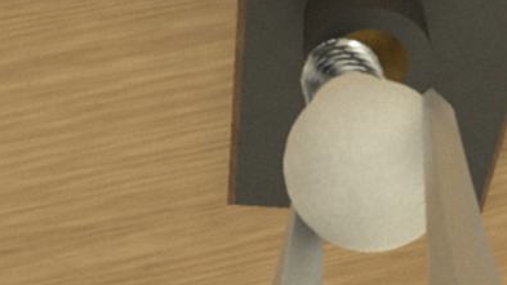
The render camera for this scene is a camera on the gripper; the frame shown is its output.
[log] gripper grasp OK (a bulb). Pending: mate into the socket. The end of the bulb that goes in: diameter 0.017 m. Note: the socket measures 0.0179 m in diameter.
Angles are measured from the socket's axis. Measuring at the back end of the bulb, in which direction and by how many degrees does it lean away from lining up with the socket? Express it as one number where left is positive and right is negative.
-8°

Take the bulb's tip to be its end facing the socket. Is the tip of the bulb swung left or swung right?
It's swung left.

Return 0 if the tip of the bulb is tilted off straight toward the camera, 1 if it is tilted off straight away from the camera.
1

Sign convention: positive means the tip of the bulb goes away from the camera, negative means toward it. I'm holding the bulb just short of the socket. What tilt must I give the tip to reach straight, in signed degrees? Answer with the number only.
-6

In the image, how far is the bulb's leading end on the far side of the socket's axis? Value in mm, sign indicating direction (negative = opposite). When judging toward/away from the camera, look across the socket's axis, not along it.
-1.1

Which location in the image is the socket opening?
(368, 65)

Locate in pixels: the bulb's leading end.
(339, 72)

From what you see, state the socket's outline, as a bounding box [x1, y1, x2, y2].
[327, 29, 409, 98]

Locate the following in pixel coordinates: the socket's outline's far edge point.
(370, 98)

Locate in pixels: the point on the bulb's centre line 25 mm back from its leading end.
(359, 132)

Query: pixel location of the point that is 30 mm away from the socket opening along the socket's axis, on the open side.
(376, 152)

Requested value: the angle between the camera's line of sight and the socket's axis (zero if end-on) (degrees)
33

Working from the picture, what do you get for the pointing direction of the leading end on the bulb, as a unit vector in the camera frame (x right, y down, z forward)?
[-0.18, -0.49, 0.85]

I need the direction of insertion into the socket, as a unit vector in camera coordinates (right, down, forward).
[-0.05, -0.59, 0.80]

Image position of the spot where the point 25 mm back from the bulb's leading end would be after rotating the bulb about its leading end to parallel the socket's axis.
(343, 146)

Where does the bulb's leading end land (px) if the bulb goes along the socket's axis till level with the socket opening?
(339, 62)

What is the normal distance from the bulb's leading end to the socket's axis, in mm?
6.3
